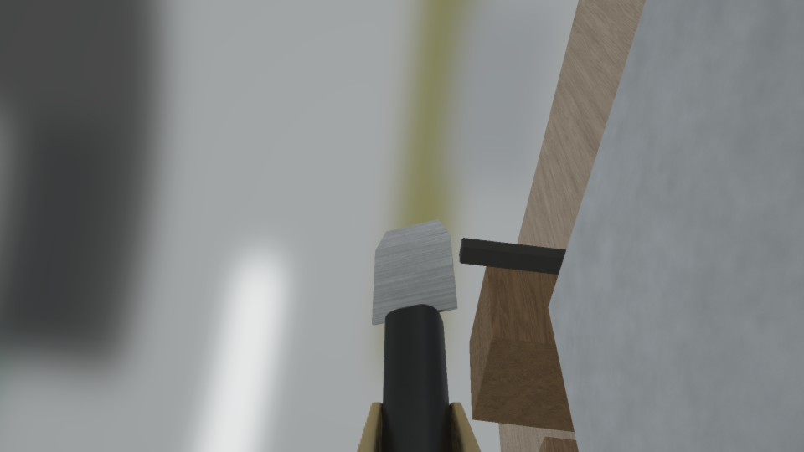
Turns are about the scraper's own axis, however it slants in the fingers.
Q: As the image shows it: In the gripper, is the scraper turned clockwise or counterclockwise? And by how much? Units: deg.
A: 18° counterclockwise
